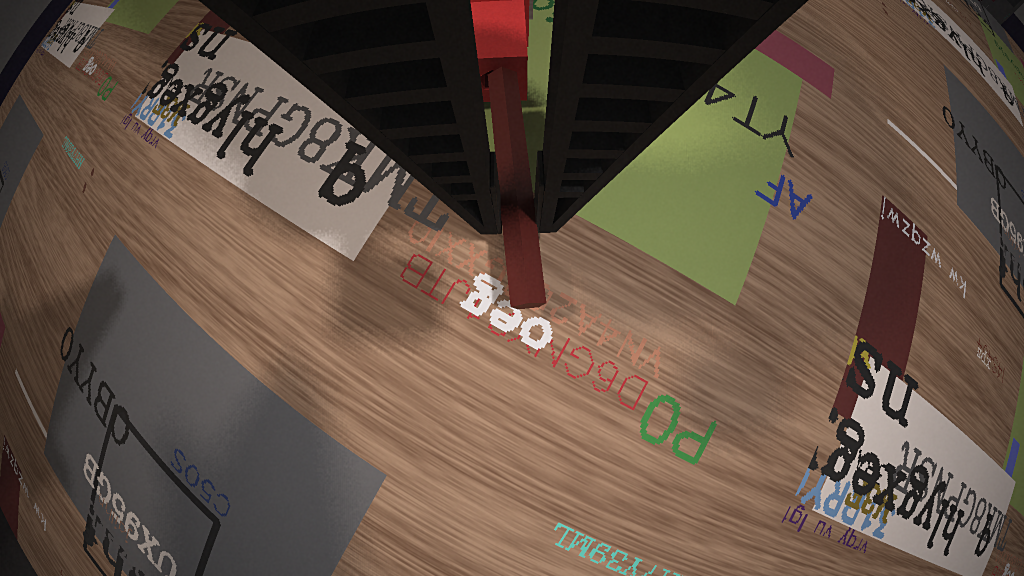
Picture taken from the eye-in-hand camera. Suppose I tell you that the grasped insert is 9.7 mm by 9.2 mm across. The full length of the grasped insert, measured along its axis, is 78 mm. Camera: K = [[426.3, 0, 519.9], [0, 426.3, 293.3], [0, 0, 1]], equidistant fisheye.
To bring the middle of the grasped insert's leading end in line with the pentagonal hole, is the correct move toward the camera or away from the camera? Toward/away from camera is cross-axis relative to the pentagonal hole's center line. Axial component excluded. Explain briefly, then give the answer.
Tip at (502, 76), pentagonal hole at (493, 80)
Gap along the axis ≈ 2.5 mm
Pushed straight in, it lands at (502, 70)
Its miss has a component of 9.9 px toward the camera
Scale that way ≈ 1.83 px/mm
Offset = 9.9 / 1.83 = 5.4 mm
=> away
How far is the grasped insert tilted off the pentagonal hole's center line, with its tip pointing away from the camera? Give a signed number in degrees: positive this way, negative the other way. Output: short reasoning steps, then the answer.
If it were straight, the grasped insert would be seen about 49° from end-on
It's seen about 50° from end-on
Its back end leans 50 - 49 = 1° away from the camera, so its tip points toward the camera
=> -1
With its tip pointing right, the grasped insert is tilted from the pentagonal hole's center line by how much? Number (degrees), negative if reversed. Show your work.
Tip at (502, 76)
50 mm back along its center line: (517, 210)
If it were straight, that would be at (505, 209)
The difference has a component of 12.0 px right
At about 3.49 px/mm, that's 12.0 / 3.49 = 3.4 mm
Its back end leans asin(3.4 / 50) = 4° that way, so its tip points left
=> -4
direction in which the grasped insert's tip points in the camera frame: [-0.11, -0.98, 0.19]
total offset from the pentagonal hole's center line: 6.3 mm
